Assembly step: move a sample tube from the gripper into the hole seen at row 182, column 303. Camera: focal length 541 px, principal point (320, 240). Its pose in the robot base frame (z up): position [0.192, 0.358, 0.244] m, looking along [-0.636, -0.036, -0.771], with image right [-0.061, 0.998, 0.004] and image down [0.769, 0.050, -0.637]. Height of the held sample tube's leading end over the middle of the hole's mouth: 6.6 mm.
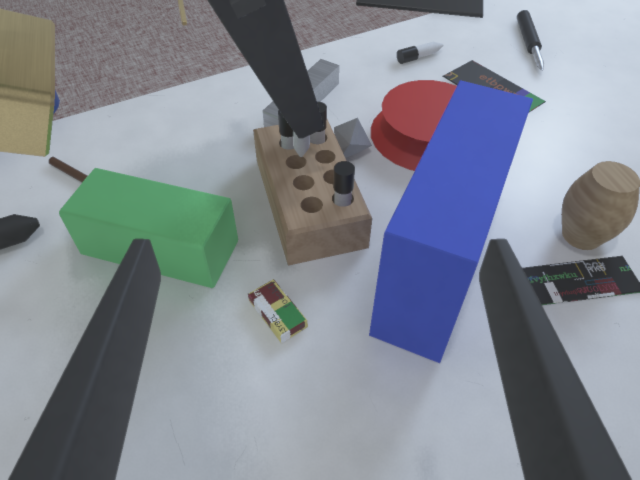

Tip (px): (301, 155)
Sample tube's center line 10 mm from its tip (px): (301, 143)
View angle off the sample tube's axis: 41.8°
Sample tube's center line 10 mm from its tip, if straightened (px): (300, 142)
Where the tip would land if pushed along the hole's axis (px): (301, 164)
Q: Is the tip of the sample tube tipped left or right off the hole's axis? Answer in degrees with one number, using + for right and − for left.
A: -2.2
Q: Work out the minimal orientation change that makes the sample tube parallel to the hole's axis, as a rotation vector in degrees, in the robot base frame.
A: [3, -6, 0]
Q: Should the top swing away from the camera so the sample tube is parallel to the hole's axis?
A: Yes
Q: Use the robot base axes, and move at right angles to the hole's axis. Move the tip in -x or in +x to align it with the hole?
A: +x
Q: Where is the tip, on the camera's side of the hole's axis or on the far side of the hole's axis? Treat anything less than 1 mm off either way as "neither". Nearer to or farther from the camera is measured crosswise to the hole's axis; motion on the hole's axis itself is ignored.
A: Far side
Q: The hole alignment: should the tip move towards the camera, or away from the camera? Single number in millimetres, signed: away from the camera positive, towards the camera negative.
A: -15
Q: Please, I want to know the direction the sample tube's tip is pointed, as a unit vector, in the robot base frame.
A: [-0.11, -0.05, -0.99]
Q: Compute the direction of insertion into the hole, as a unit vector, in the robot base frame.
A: [0.00, 0.00, -1.00]
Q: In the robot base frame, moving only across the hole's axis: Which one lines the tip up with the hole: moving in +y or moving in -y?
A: +y
